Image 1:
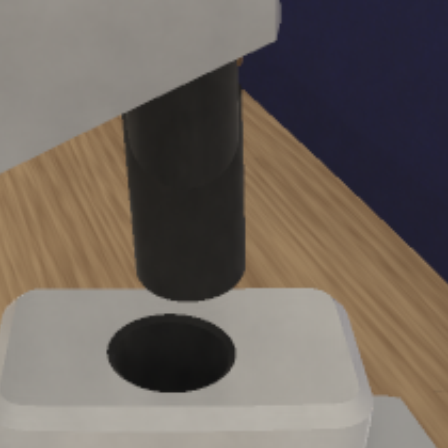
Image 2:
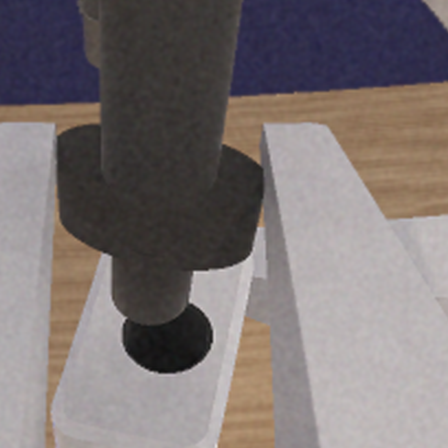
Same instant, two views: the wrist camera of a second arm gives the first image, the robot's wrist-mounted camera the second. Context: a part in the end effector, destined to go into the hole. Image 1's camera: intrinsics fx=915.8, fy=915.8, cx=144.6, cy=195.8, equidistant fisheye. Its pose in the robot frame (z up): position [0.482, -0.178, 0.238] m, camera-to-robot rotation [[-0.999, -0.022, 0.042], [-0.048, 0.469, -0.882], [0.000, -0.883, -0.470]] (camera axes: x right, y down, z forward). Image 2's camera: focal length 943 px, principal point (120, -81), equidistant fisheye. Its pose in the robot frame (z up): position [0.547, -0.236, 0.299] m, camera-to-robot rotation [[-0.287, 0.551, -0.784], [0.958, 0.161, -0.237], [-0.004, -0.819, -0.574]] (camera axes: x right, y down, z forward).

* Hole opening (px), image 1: (171, 351)
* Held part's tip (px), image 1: (191, 271)
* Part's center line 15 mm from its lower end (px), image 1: (183, 130)
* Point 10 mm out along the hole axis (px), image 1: (173, 265)
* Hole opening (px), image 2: (167, 334)
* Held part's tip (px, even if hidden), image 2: (150, 292)
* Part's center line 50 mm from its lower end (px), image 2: (167, 39)
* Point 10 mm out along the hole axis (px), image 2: (170, 297)
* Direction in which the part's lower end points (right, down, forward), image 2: [-0.01, 0.77, 0.63]
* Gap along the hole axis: 7.5 mm
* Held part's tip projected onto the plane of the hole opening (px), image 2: (149, 319)
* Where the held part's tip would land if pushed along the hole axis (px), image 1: (189, 333)
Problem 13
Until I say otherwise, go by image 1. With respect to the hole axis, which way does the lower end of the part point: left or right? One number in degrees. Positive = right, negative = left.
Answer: 4
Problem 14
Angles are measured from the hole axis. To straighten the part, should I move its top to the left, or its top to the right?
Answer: Top to the right
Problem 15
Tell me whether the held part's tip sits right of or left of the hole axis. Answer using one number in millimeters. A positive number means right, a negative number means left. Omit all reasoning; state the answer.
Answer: 1.7
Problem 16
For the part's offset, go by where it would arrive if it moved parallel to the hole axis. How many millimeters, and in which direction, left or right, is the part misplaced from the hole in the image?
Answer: 1.7 mm, right
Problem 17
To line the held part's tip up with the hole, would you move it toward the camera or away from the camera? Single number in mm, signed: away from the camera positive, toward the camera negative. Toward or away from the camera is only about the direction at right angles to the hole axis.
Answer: -3.1
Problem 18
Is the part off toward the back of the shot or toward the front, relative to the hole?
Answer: Toward the back
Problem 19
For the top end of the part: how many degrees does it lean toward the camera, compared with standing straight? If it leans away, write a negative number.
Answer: +2°
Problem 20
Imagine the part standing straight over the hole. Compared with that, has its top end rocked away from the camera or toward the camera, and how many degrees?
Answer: Toward the camera, 2 degrees.
